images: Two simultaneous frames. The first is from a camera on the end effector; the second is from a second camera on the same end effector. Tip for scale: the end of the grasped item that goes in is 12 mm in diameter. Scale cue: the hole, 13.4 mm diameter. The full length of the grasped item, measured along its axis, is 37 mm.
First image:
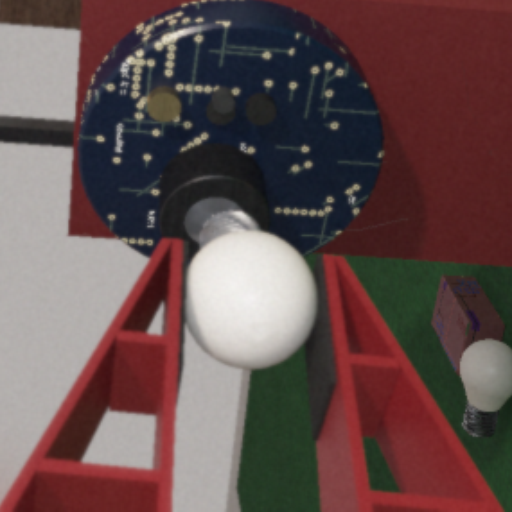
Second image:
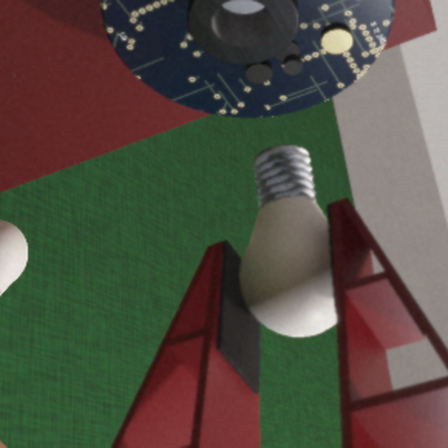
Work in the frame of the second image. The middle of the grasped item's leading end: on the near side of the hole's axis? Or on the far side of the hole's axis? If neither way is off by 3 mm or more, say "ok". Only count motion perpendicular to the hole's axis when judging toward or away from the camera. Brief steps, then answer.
The second image: leading end at (281, 157), hole at (242, 23)
The first image: leading end at (229, 238), hole at (214, 222)
Let g be the gap along the axis, d the offset away from the second image's camera, and s the offset to the right in the second image
s ≈ 8.4 mm
In the second image it looks 27.5 mm out along the axis: 0.63 g + 0.78 d - 0.03 s = 27.5
In the first image it looks 3.2 mm out along the axis: 0.62 g - 0.61 d - 0.49 s = 3.2
Solving: g = 26.1 mm, d = 14.5 mm
Answer: Far side
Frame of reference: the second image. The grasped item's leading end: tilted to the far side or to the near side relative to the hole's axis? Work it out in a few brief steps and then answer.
If it were straight, the grasped item would be seen about 48° from end-on
It's seen about 64° from end-on
Its rear end leans 64 - 48 = 16° to the far side, so its leading end points to the near side
Answer: Near side
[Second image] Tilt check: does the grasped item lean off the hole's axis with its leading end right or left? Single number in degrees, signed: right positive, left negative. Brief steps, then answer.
Leading end at (281, 157)
30 mm back along its center line: (300, 298)
If it were straight, that would be at (283, 279)
The difference has a component of 18.6 px right
At about 5.41 px/mm, that's 18.6 / 5.41 = 3.4 mm
Its rear end leans asin(3.4 / 30) = 7° that way, so its leading end points left
Answer: -7
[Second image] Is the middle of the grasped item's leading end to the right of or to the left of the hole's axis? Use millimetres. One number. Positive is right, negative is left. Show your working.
Leading end at (281, 157), hole at (242, 23)
Gap along the axis ≈ 26.2 mm
Pushed straight in, it lands at (279, 72)
Its miss has a component of 37.4 px right
Scale that way ≈ 4.44 px/mm
Offset = 37.4 / 4.44 = 8.4 mm
Answer: 8.4
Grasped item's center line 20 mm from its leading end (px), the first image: (244, 283)
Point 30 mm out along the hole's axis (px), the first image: (223, 318)
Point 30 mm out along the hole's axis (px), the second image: (239, 120)
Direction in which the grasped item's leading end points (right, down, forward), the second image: [-0.08, -0.84, 0.53]
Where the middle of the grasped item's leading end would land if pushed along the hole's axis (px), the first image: (221, 159)
